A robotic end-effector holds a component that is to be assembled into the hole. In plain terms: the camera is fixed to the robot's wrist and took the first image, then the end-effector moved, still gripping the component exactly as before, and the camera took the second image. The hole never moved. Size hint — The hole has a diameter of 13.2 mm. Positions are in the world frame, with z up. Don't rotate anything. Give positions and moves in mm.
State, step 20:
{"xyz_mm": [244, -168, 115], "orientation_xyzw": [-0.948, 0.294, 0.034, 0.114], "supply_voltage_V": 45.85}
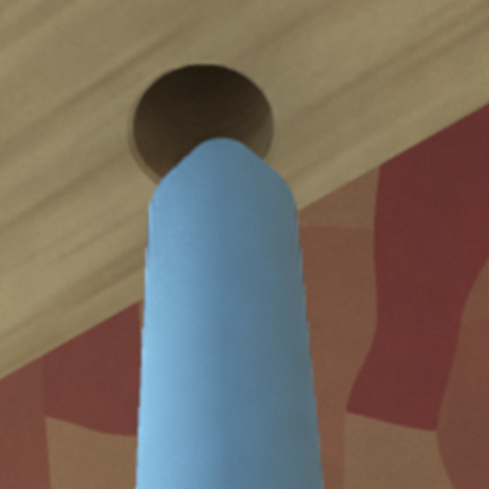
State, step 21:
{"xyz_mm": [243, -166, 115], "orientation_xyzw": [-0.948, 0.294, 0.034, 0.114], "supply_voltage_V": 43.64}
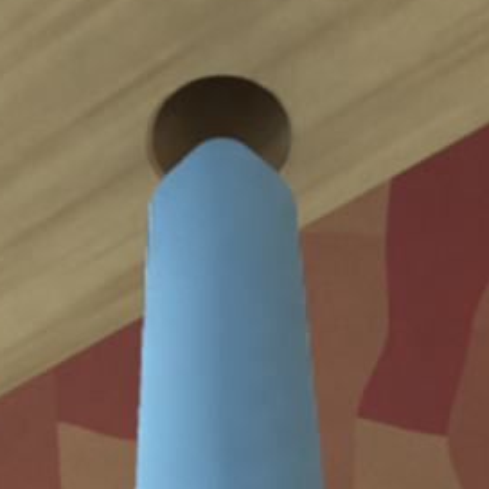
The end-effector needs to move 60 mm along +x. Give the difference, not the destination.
[60, 0, 0]

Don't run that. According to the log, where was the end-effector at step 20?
[244, -168, 115]
